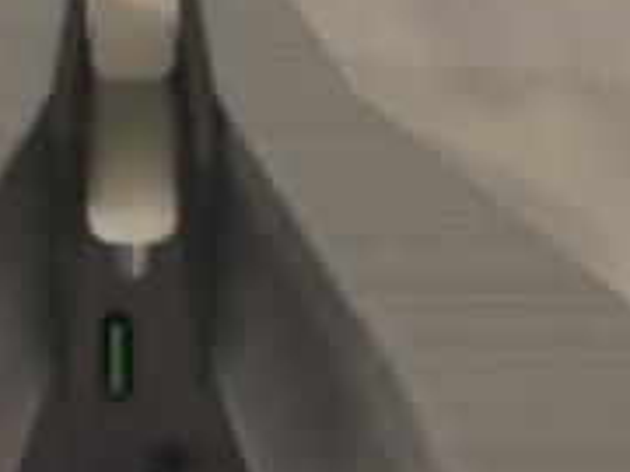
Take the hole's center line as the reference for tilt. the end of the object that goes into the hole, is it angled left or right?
right
